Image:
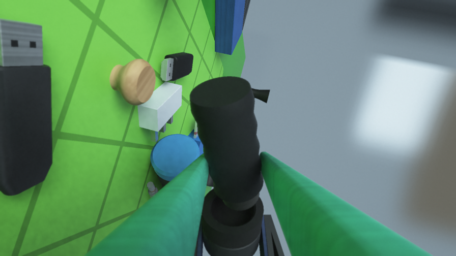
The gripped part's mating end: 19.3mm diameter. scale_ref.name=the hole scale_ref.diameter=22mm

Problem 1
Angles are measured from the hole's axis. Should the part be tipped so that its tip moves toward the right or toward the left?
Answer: Its tip should move toward the left.

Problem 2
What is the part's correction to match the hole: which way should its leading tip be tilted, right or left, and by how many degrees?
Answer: Left, 10 degrees

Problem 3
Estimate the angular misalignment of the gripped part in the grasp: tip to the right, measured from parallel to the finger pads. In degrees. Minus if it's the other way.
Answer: +8

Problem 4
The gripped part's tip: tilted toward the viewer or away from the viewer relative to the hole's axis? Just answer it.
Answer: Away

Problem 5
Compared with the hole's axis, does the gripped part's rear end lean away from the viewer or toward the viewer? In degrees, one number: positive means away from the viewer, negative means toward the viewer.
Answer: -5

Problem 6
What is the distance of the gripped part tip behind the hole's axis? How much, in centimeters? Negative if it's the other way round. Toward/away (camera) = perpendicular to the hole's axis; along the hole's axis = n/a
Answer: +0.44

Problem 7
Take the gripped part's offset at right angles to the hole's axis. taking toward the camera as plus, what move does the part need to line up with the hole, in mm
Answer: +4.4 mm

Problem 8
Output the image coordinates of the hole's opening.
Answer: (232, 206)

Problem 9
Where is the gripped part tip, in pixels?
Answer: (240, 195)

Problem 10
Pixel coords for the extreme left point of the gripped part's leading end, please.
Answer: (223, 195)

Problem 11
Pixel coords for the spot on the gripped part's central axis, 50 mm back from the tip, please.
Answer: (224, 115)

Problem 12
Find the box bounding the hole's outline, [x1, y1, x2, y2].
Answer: [211, 190, 254, 225]

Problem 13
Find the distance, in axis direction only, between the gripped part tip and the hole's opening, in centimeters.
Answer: 0.39 cm

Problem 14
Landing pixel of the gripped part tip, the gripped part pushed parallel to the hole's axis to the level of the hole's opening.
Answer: (240, 200)

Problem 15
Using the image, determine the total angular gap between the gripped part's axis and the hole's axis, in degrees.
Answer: 11 deg
